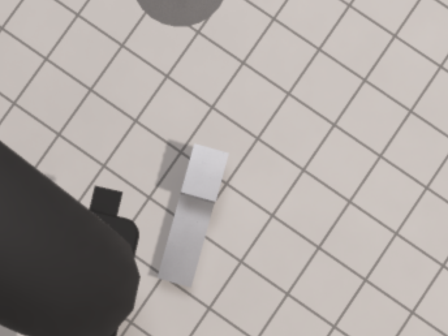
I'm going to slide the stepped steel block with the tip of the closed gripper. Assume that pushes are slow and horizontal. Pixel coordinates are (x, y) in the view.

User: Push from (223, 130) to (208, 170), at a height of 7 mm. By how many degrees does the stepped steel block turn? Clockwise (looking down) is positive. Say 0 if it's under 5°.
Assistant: 0
